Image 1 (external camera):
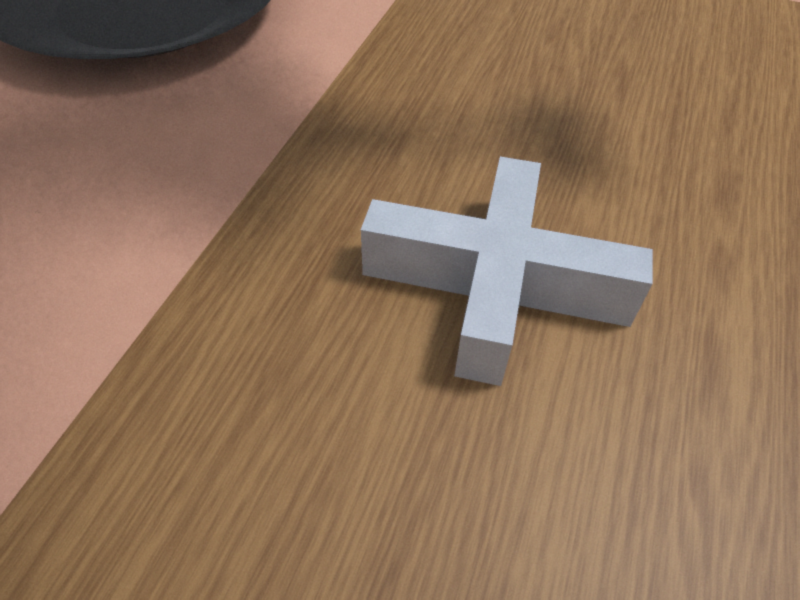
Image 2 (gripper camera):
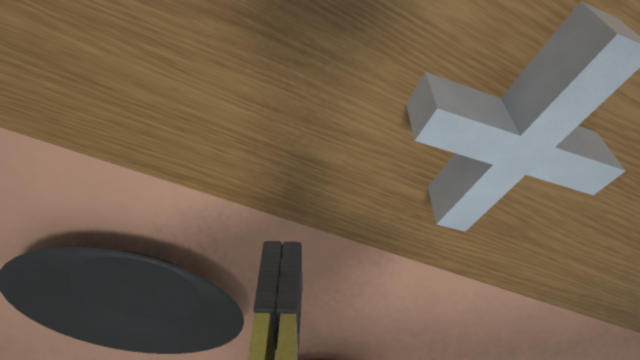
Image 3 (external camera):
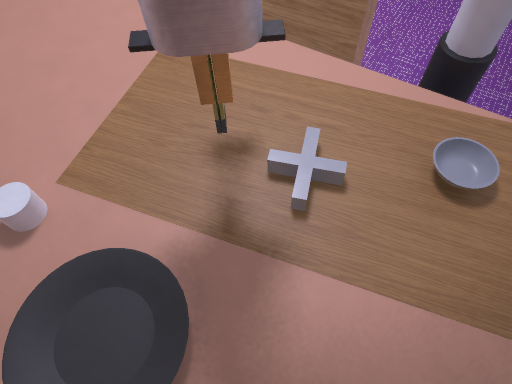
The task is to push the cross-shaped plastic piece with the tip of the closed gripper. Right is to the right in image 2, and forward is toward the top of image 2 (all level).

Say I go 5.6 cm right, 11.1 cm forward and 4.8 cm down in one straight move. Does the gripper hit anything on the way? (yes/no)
no
